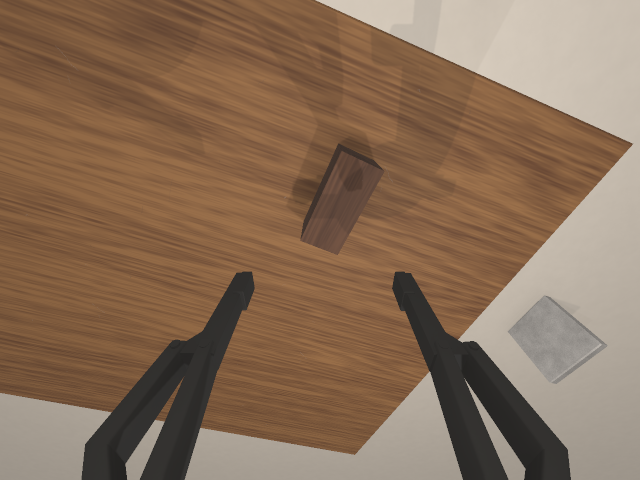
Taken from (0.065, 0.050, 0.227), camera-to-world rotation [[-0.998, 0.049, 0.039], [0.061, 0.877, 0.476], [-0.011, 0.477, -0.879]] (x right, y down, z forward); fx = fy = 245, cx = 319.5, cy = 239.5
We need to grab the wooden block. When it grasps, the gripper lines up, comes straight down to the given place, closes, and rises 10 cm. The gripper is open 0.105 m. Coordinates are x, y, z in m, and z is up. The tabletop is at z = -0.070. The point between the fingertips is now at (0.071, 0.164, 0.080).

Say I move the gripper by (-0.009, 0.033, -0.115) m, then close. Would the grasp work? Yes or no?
No

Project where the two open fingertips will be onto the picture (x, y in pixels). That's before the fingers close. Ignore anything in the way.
(289, 243) and (374, 243)
